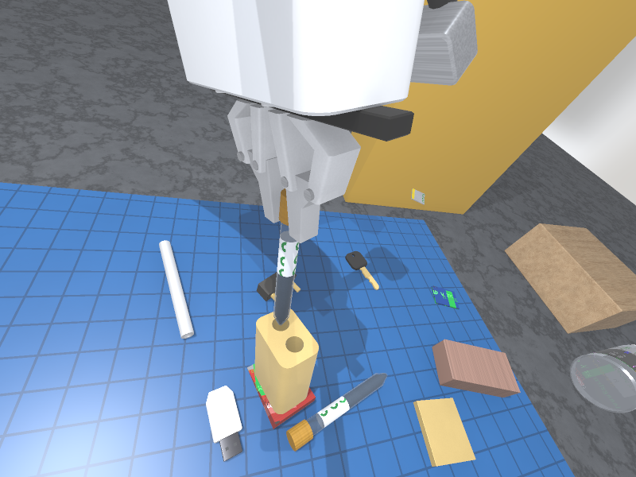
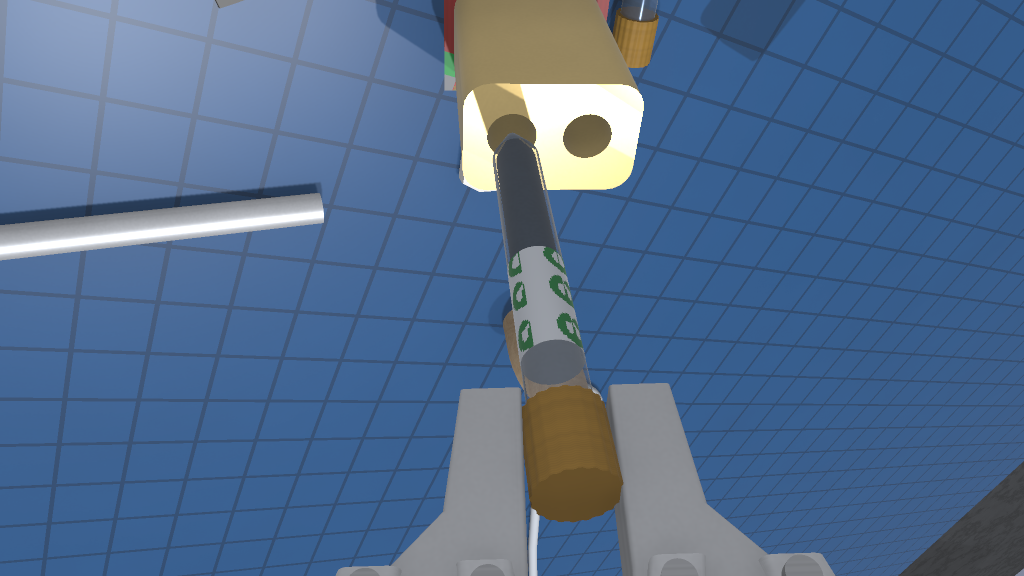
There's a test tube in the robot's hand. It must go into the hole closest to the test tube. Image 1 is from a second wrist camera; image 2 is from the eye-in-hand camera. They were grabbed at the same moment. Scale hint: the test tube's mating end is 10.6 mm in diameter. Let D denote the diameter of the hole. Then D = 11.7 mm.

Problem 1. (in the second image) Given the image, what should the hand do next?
It's lined up and straight, so guide it straight in.
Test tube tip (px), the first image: (280, 323)
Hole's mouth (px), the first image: (280, 323)
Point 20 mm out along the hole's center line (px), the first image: (282, 303)
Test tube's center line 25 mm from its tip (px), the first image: (283, 298)
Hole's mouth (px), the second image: (511, 136)
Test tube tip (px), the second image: (512, 137)
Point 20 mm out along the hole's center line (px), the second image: (520, 183)
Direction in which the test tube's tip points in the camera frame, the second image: [-0.09, -0.66, 0.75]
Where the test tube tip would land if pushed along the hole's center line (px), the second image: (511, 137)
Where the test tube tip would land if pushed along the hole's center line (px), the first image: (280, 324)
